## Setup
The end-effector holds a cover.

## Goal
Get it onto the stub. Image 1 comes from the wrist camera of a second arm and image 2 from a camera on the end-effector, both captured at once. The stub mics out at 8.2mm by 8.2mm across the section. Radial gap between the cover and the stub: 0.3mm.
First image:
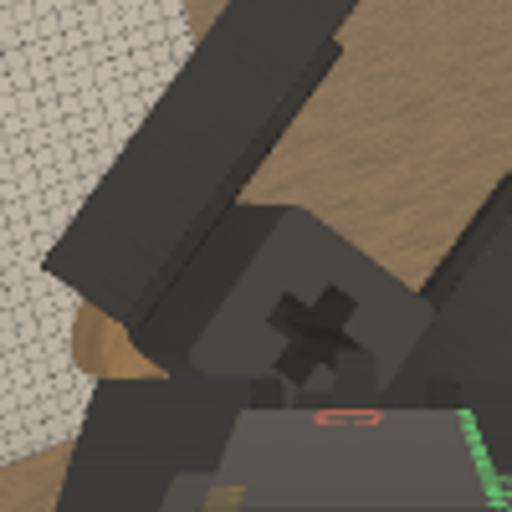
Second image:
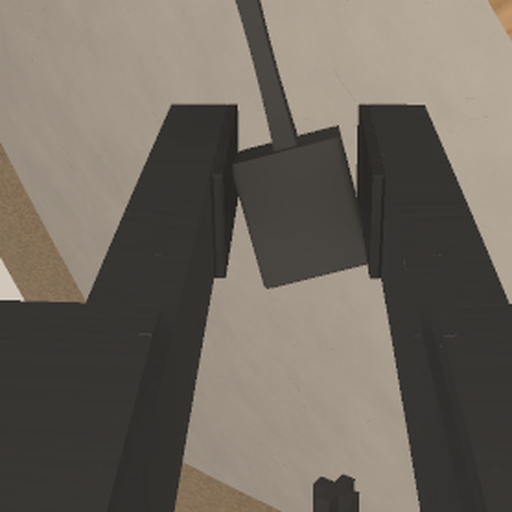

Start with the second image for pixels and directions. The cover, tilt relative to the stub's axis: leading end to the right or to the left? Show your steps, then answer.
Leading end at (318,263)
30 mm back along its center line: (268,77)
If it were straight, that would be at (320,77)
The difference has a component of 53.2 px to the left
At about 6.71 px/mm, that's 53.2 / 6.71 = 7.9 mm
Its back end leans asin(7.9 / 30) = 15° that way, so its leading end points to the right
Answer: right
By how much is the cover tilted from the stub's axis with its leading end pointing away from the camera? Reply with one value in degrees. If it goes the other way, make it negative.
-12
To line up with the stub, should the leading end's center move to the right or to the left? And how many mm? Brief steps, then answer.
Leading end at (318,263), stub at (336,488)
Gap along the axis ≈ 44.8 mm
Pushed straight on, it lands at (316,485)
Its miss has a component of 20.3 px to the left
Scale that way ≈ 5.59 px/mm
Offset = 20.3 / 5.59 = 3.6 mm
Answer: 3.6 mm right
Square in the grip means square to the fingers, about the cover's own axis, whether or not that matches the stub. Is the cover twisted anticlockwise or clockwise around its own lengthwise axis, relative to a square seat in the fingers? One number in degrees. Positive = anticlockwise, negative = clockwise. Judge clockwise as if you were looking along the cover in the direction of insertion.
-2
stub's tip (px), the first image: (355,410)
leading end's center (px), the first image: (315,335)
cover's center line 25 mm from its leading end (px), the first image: (232,319)
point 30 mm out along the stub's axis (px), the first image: (355,368)
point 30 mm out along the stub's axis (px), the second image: (340,347)
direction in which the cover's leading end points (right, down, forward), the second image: [0.26, 0.96, 0.12]
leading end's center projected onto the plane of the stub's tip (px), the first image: (305,390)
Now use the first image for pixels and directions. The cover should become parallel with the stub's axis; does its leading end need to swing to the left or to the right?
left
